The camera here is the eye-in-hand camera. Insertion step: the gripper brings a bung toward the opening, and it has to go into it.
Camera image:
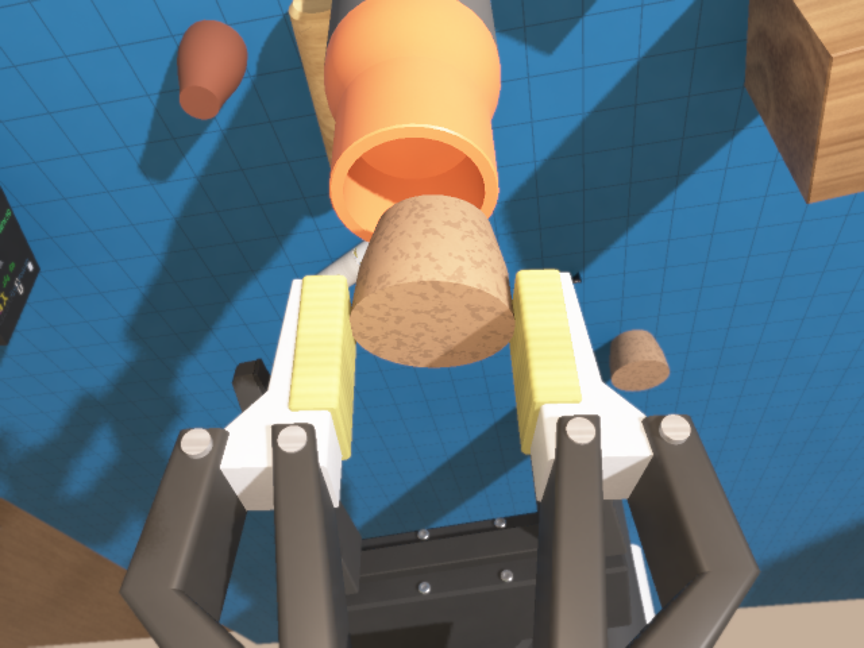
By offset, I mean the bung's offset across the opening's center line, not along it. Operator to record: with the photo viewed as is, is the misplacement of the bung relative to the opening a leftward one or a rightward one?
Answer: Rightward
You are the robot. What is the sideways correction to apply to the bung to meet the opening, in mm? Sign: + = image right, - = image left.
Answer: -4.1 mm
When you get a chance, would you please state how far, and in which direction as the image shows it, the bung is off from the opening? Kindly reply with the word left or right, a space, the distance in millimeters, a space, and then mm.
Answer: right 4.1 mm
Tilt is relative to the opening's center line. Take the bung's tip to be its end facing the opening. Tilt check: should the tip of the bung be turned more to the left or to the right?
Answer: left
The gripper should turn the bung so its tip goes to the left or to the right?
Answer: So the tip goes to the left.
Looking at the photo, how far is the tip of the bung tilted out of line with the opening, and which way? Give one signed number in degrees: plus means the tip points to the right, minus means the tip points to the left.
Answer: 2°
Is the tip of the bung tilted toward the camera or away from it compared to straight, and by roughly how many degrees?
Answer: Toward the camera, 5°
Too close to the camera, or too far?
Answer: Too far.
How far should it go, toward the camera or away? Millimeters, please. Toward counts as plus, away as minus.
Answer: +2.1 mm
